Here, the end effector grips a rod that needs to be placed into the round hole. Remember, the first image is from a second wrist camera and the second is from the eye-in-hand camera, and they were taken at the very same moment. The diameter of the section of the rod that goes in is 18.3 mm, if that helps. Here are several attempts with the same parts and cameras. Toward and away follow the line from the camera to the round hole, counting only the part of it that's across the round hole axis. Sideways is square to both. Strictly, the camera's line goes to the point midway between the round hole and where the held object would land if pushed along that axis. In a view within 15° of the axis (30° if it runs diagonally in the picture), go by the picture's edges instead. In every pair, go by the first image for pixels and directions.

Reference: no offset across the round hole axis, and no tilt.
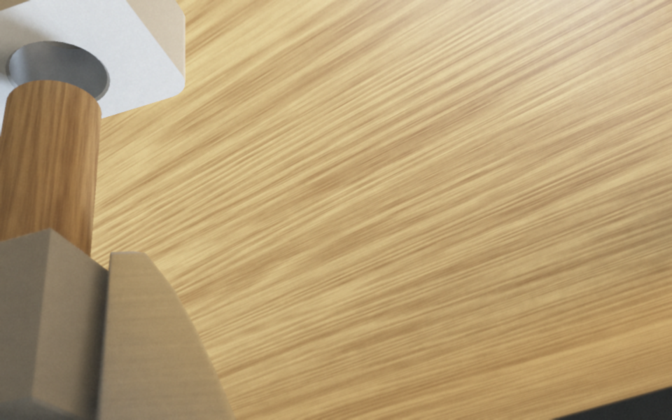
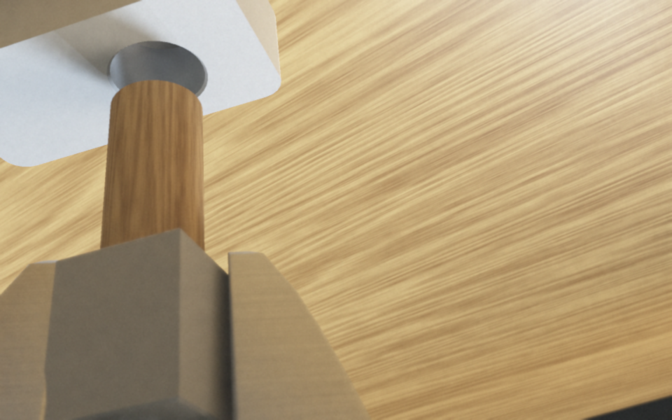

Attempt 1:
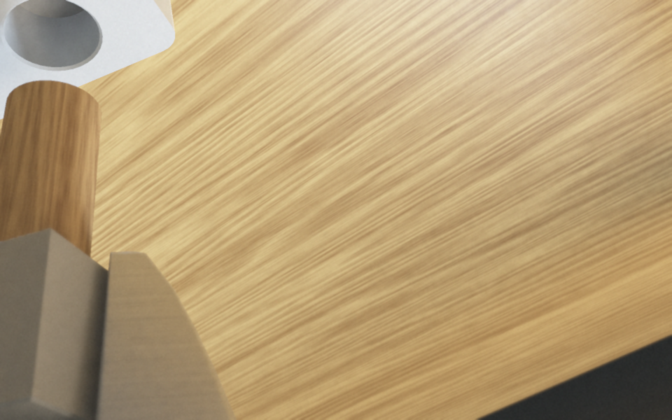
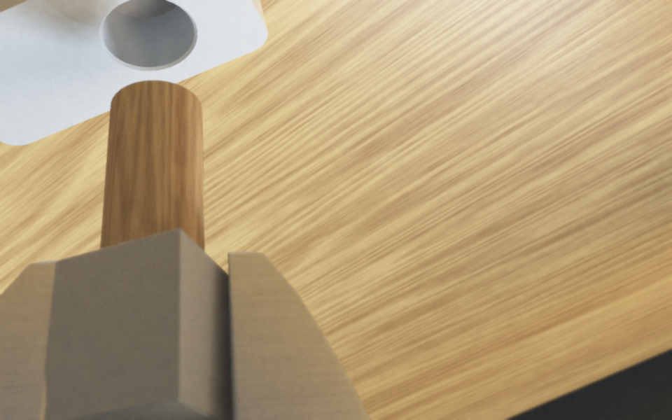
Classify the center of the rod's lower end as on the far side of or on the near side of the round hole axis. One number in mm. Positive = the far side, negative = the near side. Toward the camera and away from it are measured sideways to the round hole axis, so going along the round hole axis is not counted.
2.2
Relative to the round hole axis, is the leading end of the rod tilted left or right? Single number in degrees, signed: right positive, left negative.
6
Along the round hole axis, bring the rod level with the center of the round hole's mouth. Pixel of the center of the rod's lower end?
[53, 43]
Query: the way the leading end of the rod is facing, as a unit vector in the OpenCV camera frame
[-0.11, -0.84, 0.53]

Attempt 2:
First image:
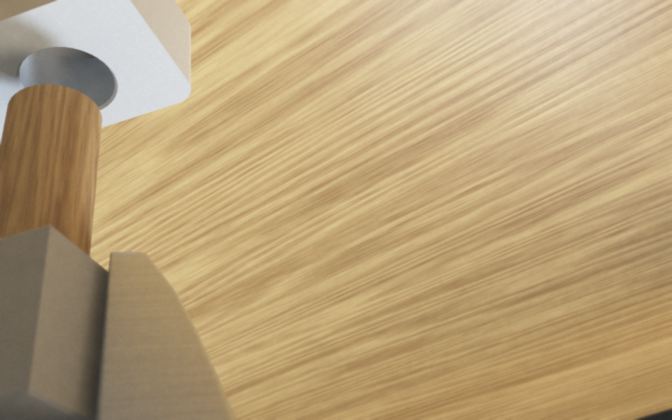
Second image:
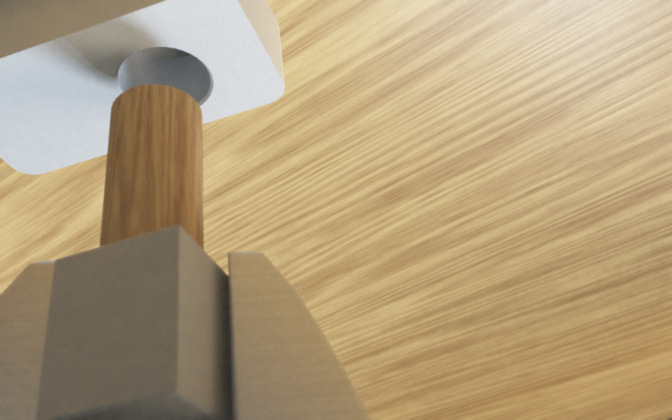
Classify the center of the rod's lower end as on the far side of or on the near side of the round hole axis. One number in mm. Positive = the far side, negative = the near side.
-1.1
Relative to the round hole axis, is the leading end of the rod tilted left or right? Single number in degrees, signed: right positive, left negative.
0
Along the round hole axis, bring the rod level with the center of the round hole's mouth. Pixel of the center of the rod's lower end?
[60, 77]
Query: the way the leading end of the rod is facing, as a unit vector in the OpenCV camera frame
[-0.11, -0.82, 0.56]

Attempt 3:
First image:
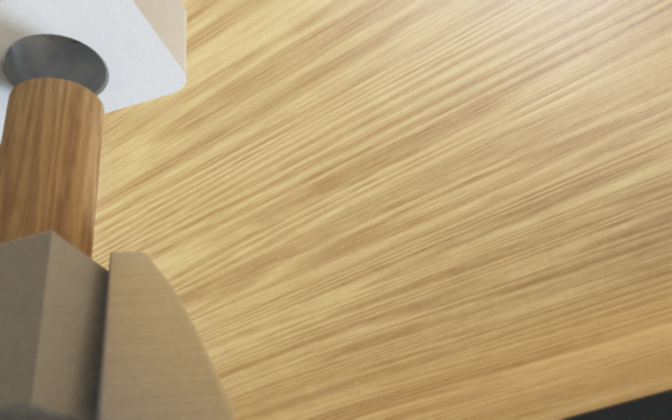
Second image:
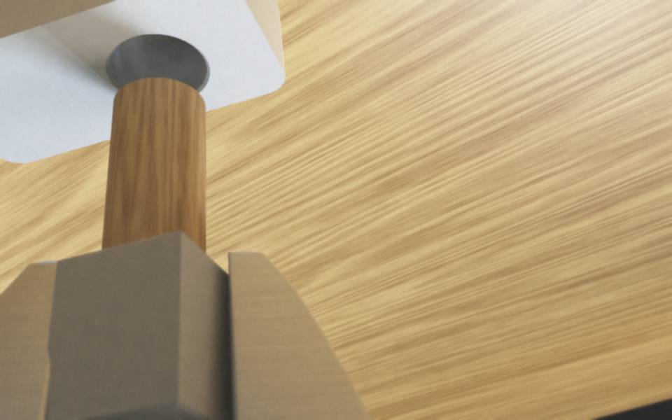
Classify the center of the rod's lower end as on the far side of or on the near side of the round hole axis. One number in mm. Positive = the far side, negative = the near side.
3.2
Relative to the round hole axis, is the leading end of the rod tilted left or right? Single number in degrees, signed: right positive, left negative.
0
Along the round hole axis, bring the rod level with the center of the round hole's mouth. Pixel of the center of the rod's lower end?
[60, 82]
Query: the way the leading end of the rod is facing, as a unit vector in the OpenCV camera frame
[-0.09, -0.86, 0.51]
